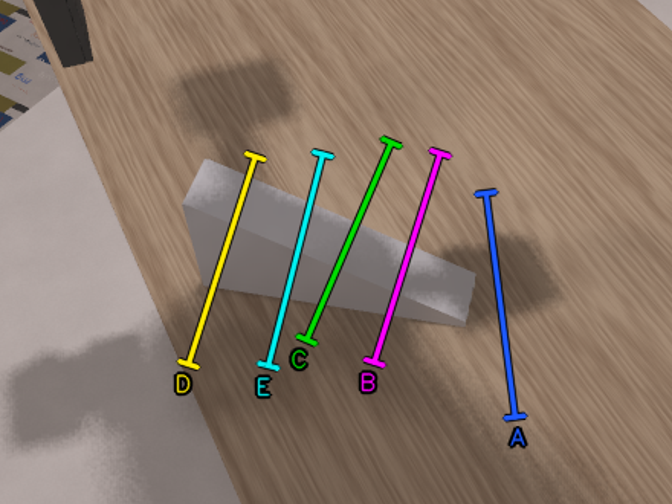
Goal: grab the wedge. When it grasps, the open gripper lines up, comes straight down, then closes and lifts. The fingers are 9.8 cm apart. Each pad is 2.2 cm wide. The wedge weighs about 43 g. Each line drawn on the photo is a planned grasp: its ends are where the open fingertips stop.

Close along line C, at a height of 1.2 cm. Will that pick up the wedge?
Yes
